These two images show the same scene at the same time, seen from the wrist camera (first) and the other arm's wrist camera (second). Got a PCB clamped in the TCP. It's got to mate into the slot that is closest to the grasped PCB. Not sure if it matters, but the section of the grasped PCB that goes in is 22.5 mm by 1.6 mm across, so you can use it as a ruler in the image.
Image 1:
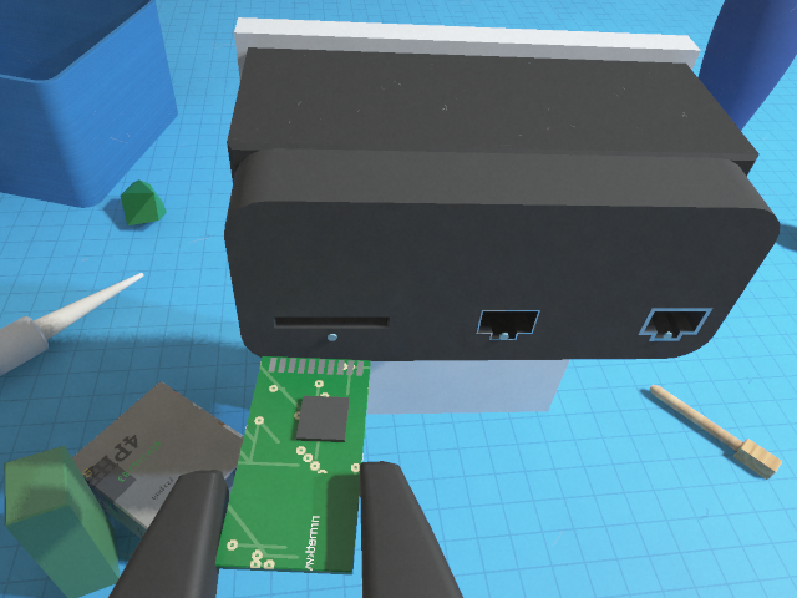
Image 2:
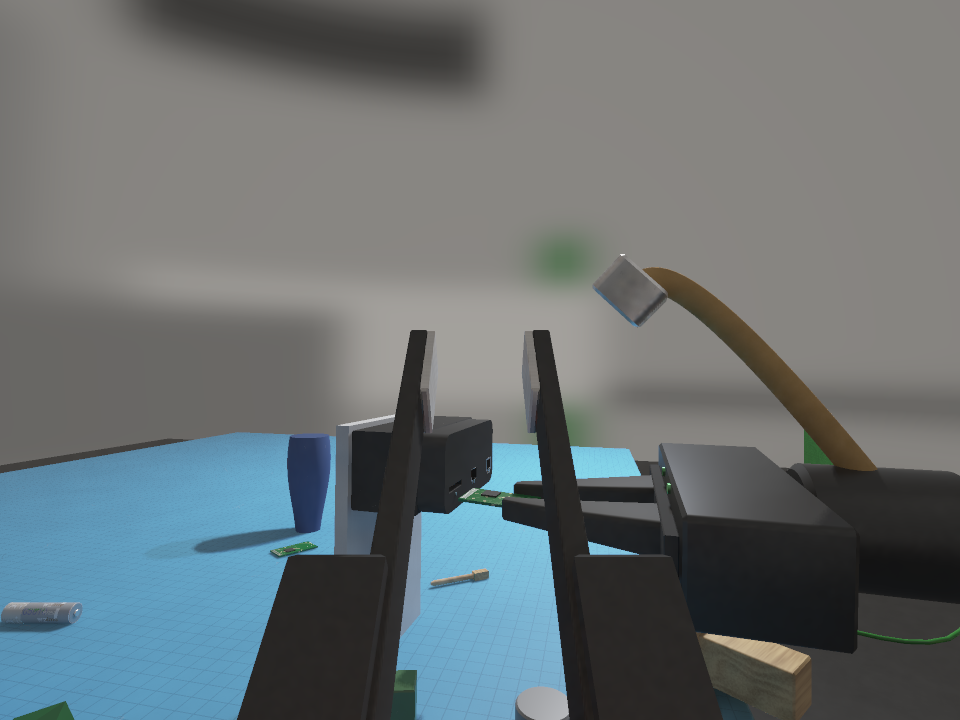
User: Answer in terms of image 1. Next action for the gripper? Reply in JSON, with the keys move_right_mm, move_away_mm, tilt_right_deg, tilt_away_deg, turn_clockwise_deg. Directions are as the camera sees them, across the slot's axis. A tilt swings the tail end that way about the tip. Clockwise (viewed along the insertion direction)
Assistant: {"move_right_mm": 3.0, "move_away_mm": -3.6, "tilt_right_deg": 6, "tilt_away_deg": -2, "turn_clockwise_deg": 3}

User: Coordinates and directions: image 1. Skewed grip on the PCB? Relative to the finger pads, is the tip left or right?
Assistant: Right
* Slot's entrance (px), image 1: (332, 322)
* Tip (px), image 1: (316, 360)
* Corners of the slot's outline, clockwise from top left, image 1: (275, 318), (388, 318), (387, 326), (276, 327)
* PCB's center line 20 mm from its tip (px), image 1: (303, 446)
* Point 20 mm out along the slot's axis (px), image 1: (331, 401)
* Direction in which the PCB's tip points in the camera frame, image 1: [0.04, -0.74, 0.67]
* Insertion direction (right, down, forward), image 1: [-0.06, -0.72, 0.69]
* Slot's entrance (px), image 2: (455, 486)
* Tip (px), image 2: (465, 494)
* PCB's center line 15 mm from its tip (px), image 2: (489, 497)
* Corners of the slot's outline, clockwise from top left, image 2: (449, 488), (461, 479), (461, 484), (449, 493)
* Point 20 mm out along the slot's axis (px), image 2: (488, 488)
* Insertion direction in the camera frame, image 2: [-0.96, -0.01, 0.27]
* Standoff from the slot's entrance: 7 mm
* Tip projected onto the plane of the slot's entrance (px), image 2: (454, 493)
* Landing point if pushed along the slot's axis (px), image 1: (317, 333)

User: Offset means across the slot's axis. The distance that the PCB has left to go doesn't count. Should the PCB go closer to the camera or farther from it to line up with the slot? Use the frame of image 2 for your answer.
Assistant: Farther

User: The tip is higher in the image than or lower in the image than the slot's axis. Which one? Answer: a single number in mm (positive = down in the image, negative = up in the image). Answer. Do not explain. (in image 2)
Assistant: 4

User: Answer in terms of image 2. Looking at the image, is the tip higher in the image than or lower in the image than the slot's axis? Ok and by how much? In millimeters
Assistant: Lower, 4 mm
